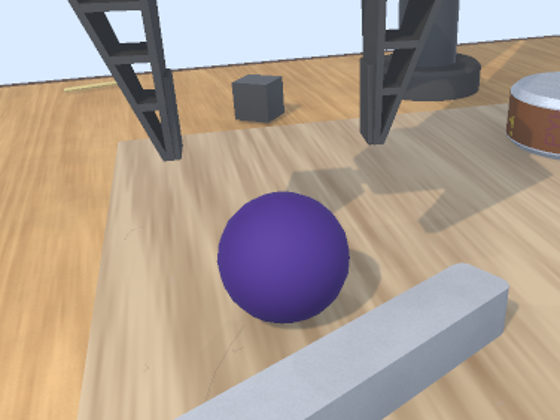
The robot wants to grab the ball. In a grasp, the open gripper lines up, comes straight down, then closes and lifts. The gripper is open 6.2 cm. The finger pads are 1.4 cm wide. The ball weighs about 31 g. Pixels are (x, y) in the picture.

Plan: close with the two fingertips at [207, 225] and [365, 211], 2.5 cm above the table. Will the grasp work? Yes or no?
No
